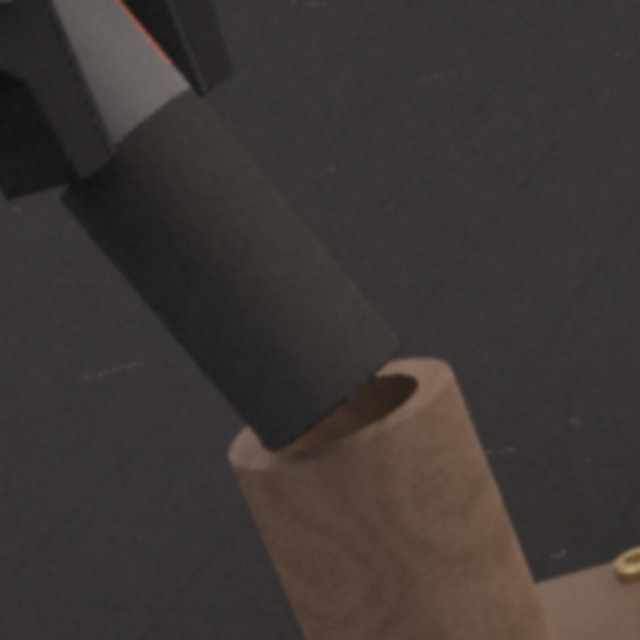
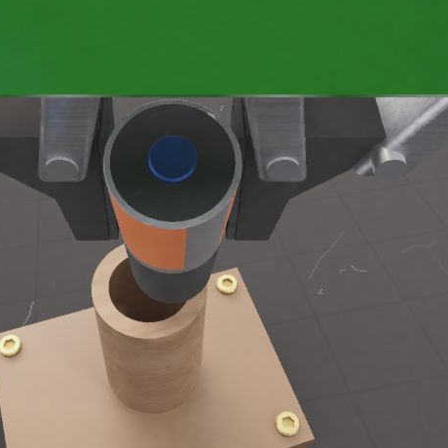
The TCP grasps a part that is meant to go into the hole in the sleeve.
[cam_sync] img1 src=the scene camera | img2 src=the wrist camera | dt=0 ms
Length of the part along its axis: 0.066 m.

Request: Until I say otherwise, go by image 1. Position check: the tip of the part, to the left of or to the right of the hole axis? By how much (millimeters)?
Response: 0 mm
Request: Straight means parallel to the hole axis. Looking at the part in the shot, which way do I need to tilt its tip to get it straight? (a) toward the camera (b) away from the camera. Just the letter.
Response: b
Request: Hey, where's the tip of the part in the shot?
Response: (337, 400)
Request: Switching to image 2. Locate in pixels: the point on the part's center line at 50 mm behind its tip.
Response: (172, 196)
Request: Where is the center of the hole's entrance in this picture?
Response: (149, 285)
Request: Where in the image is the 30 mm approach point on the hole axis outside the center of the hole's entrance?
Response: (145, 203)
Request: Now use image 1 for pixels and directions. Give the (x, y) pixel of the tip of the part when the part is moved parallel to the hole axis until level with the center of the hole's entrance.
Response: (348, 426)
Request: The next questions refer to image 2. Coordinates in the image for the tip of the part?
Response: (172, 263)
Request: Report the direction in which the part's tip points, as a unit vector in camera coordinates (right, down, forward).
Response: [0.00, 0.30, 0.95]
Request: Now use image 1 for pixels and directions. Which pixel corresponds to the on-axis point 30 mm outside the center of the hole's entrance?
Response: (236, 161)
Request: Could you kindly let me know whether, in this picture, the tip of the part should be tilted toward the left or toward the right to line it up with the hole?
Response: The tip should be tilted toward the left.
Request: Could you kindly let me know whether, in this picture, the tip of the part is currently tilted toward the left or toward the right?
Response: The tip is tilted toward the right.
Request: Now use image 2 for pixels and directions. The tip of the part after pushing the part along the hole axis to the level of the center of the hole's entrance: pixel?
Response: (172, 271)
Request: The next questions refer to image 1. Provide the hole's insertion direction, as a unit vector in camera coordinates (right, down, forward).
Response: [0.37, 0.87, 0.32]
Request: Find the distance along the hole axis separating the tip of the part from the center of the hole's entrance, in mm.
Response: 3 mm
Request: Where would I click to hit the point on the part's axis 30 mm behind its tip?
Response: (157, 182)
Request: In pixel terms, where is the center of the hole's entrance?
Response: (339, 412)
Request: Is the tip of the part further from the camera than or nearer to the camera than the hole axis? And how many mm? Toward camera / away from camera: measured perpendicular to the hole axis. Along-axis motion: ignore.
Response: nearer, 6 mm
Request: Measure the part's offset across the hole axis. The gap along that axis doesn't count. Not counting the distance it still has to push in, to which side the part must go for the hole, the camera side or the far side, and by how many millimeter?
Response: To the far side, 6 mm.
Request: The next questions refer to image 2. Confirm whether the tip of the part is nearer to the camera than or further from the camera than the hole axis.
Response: further
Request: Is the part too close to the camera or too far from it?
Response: Too far
